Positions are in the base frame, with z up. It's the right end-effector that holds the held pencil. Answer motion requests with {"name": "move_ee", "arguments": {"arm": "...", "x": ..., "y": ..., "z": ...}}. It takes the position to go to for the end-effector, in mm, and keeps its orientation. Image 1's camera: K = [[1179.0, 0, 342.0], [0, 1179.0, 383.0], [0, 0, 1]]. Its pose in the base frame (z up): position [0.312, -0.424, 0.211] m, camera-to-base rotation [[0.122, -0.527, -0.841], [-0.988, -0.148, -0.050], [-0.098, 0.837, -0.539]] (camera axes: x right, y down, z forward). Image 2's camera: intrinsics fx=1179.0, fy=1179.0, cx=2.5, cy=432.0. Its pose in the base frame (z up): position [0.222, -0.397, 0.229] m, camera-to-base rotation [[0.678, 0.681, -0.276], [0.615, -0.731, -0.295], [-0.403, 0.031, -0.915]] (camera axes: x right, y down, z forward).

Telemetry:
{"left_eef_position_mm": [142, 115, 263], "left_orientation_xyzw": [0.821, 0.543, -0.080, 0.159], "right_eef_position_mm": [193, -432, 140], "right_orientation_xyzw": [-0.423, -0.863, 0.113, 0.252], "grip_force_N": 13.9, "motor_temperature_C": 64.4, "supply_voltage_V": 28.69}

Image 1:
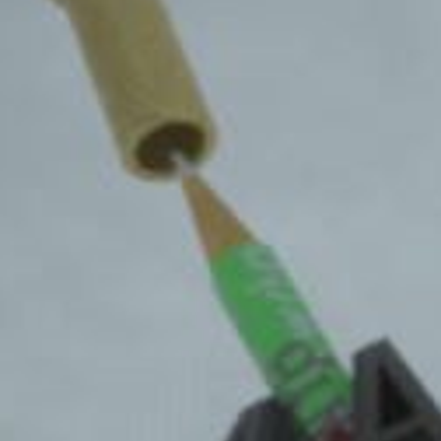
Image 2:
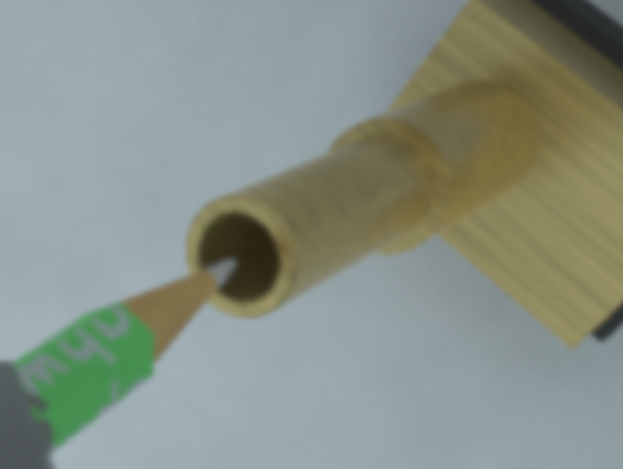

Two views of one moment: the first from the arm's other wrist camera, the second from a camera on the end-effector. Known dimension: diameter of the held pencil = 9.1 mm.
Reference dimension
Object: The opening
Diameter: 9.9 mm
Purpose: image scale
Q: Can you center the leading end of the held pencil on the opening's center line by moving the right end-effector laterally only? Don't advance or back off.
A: {"name": "move_ee", "arguments": {"arm": "right", "x": 193, "y": -432, "z": 140}}
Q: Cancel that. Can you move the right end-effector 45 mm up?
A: {"name": "move_ee", "arguments": {"arm": "right", "x": 193, "y": -432, "z": 185}}
